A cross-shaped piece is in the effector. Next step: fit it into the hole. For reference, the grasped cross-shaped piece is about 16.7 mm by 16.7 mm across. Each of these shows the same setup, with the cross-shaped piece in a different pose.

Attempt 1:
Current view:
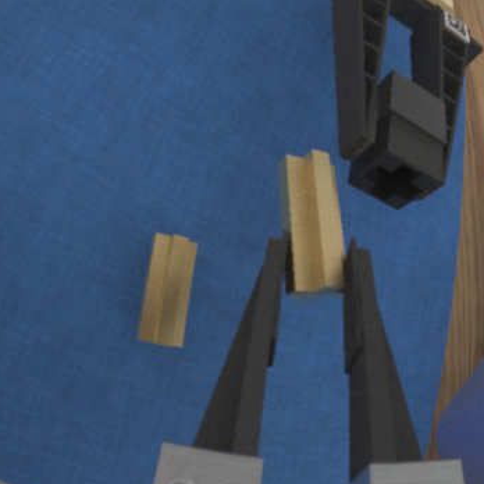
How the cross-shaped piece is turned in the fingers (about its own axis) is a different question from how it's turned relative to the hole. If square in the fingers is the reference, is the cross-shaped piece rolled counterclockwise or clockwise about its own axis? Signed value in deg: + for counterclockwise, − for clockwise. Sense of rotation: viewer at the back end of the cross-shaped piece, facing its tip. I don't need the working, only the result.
-24.4
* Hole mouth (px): (393, 183)
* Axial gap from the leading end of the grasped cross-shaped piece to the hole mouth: 4 mm

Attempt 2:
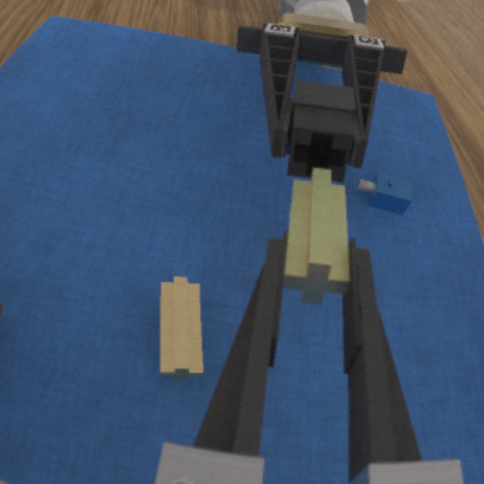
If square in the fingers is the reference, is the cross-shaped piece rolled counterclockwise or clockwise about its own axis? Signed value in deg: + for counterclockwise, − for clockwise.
0.0
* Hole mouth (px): (319, 155)
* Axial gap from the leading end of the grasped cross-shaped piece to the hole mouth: 20 mm

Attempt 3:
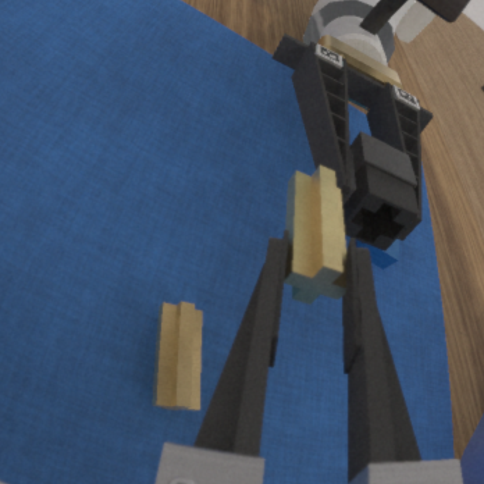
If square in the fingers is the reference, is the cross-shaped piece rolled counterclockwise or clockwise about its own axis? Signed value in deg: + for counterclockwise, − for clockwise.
-21.6
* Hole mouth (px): (378, 223)
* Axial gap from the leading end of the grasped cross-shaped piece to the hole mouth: 4 mm

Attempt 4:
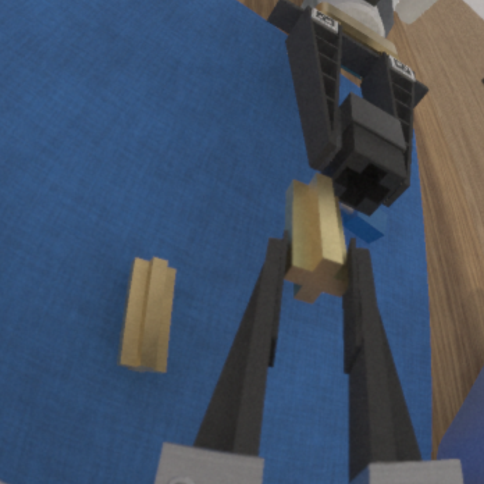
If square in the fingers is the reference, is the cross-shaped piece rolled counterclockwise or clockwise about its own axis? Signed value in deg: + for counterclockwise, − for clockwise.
-19.2
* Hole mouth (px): (362, 185)
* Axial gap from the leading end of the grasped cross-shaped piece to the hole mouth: 7 mm

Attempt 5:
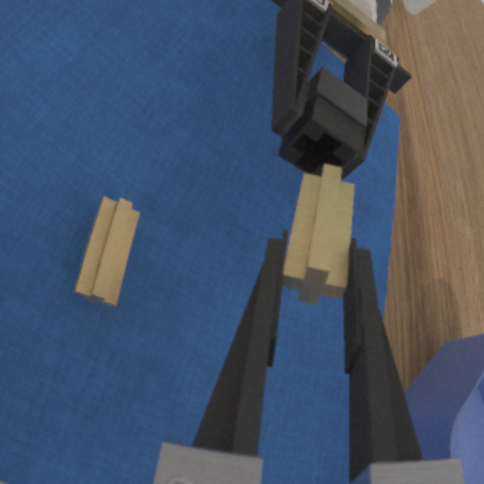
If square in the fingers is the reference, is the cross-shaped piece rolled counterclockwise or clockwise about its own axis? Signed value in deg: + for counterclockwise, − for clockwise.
-3.1
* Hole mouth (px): (317, 154)
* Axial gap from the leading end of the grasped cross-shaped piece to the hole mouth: 20 mm

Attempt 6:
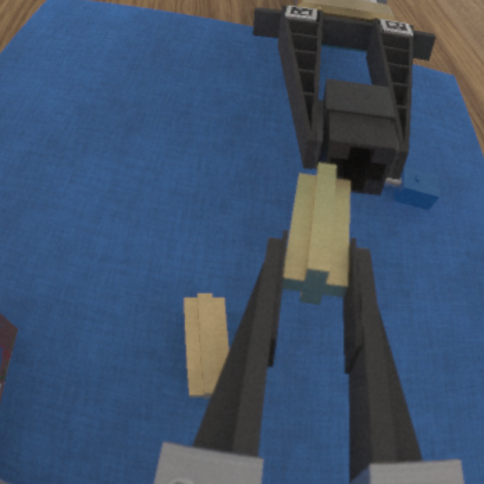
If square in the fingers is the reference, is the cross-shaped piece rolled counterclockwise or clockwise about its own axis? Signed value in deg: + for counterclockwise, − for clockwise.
0.0
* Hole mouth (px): (356, 169)
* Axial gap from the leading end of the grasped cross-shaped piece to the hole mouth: 7 mm

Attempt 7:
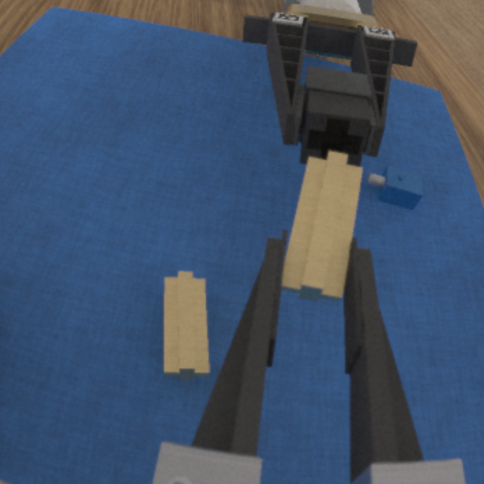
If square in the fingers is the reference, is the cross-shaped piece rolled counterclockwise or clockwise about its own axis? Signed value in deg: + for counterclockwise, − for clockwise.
+1.4
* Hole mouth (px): (334, 142)
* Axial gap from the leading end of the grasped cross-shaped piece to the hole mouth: 20 mm
